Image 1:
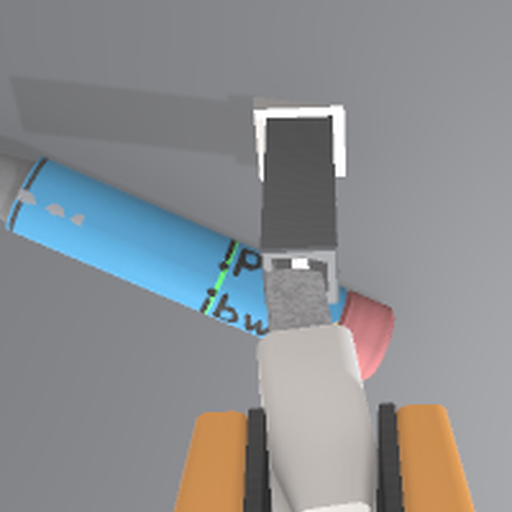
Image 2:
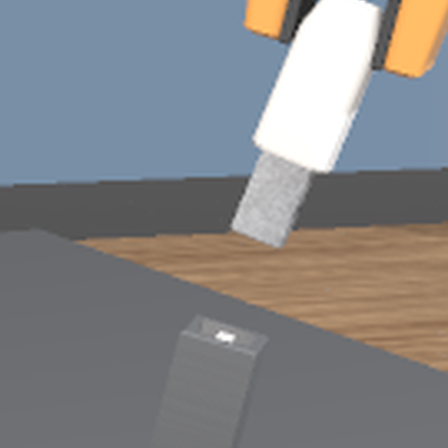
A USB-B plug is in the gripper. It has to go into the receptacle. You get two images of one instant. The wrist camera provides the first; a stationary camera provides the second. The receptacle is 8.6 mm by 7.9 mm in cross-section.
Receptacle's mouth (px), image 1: [300, 278]
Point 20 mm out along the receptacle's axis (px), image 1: [300, 394]
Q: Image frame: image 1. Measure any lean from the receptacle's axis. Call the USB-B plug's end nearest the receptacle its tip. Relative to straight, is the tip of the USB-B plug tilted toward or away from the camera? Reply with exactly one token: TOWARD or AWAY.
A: AWAY
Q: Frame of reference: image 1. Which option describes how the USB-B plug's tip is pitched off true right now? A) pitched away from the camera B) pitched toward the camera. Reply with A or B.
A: A
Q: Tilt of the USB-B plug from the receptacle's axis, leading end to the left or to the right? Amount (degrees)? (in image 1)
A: 6.6° left
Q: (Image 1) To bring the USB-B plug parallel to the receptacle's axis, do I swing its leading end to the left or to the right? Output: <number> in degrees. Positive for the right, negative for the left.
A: 6.6
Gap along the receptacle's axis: 11.9 mm
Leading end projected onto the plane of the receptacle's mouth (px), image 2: [236, 317]
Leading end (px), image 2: [257, 237]
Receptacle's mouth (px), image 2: [225, 333]
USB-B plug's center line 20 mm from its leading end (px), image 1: [313, 409]
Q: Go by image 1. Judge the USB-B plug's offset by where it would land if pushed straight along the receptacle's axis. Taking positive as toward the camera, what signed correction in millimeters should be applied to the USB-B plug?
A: -10.5 mm
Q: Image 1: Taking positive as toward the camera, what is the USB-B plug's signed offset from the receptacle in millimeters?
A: +10.5 mm
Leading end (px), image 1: [294, 290]
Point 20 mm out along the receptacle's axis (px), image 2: [263, 194]
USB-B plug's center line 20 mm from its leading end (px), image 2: [313, 105]
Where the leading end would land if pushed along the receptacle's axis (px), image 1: [294, 226]
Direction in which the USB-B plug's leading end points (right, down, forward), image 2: [-0.38, 0.91, 0.20]
